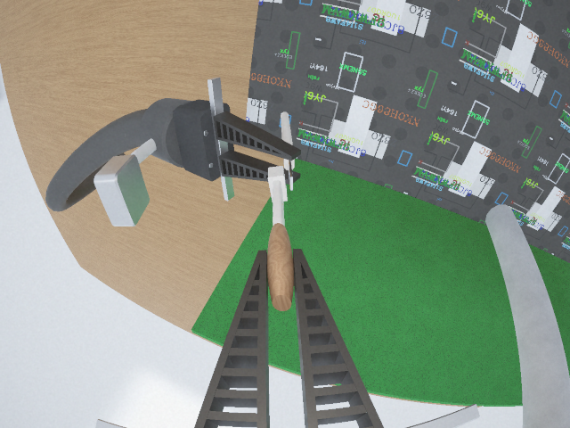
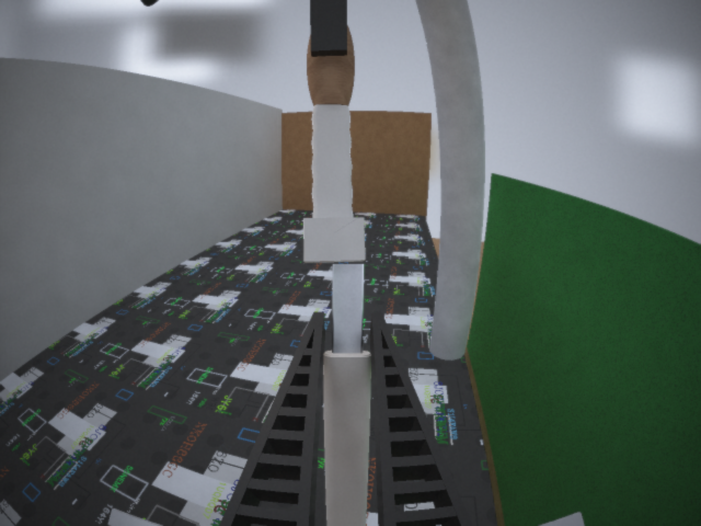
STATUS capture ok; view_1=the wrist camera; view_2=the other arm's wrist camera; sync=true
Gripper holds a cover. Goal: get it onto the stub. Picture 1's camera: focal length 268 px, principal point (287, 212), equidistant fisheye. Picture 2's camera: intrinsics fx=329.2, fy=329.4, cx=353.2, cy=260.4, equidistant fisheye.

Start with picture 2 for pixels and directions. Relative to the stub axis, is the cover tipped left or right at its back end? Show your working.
Leading end at (333, 261)
50 mm back along its center line: (331, 124)
If it were straight, that would be at (336, 124)
The difference has a component of 5.6 px left
At about 2.74 px/mm, that's 5.6 / 2.74 = 2.0 mm
Its back end leans asin(2.0 / 50) = 2° that way, so its leading end points right
So: left
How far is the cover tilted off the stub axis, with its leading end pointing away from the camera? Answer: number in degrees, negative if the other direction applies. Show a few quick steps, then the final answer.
Leading end at (333, 261)
50 mm back along its center line: (331, 124)
If it were straight, that would be at (336, 124)
The difference has a component of 0.1 px away from the camera
At about 1.12 px/mm, that's 0.1 / 1.12 = 0.1 mm
Its back end leans asin(0.1 / 50) = 0° that way
So: 0
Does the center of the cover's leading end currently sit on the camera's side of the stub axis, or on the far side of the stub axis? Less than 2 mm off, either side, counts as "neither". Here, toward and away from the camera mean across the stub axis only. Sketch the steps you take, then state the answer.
Picture 2: leading end at (333, 261), stub at (348, 264)
Picture 1: leading end at (277, 178), stub at (291, 183)
Let g be the gap along the axis, d the offset away from picture 2's camera, and s the offset to the right in picture 2
s ≈ -5.1 mm
In picture 2 it looks 0.7 mm out along the axis: 1.0 g - 0.01 d = 0.7
In picture 1 it looks -9.5 mm across the axis (right is positive): 1.0 d - 0.07 s = -9.5
Solving: g = 0.6 mm, d = -9.9 mm
So: camera's side
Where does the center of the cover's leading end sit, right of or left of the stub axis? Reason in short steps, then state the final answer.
Leading end at (333, 261), stub at (348, 264)
Gap along the axis ≈ 0.6 mm
Pushed straight on, it lands at (333, 263)
Its miss has a component of 14.4 px left
Scale that way ≈ 2.81 px/mm
Offset = 14.4 / 2.81 = 5.1 mm
So: left
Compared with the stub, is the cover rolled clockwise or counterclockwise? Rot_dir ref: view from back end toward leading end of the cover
counterclockwise
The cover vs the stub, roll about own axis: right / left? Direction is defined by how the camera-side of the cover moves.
right
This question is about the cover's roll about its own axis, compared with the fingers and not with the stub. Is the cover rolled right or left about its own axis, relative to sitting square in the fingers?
right
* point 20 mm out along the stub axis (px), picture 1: (293, 200)
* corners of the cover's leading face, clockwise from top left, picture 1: (268, 167), (283, 165), (286, 189), (272, 191)
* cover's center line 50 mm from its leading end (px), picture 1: (278, 223)
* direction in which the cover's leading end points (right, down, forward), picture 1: [-0.05, -0.60, 0.80]
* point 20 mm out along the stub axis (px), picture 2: (349, 210)
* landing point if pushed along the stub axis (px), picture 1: (277, 178)
